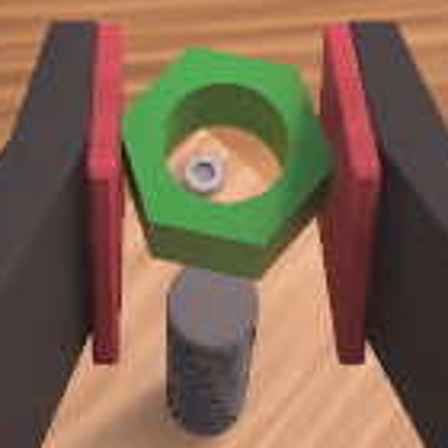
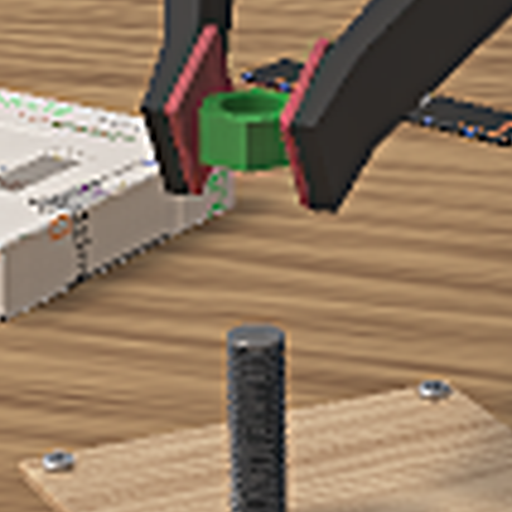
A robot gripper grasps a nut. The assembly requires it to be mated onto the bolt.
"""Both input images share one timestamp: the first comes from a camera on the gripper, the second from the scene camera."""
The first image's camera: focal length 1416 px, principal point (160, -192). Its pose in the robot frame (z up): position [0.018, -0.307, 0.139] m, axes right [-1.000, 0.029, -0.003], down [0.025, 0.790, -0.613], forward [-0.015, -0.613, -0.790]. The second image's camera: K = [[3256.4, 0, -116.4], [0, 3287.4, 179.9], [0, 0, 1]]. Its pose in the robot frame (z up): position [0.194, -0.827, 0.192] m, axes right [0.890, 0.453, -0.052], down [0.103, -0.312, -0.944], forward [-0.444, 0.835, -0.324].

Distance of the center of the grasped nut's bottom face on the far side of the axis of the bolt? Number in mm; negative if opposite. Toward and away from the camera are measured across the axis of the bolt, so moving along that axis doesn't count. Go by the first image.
0.0
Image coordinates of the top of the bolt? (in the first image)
(213, 301)
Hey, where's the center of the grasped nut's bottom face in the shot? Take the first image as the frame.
(222, 182)
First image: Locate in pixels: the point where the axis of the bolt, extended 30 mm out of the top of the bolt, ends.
(222, 186)
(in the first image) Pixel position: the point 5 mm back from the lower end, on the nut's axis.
(224, 158)
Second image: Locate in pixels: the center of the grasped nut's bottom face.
(252, 155)
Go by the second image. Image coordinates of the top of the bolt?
(255, 333)
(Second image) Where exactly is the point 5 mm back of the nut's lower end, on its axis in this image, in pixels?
(252, 125)
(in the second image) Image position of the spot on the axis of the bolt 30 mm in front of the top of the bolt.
(252, 160)
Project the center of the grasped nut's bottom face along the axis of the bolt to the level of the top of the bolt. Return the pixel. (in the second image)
(255, 333)
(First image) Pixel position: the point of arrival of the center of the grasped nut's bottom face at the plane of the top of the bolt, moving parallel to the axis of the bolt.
(213, 301)
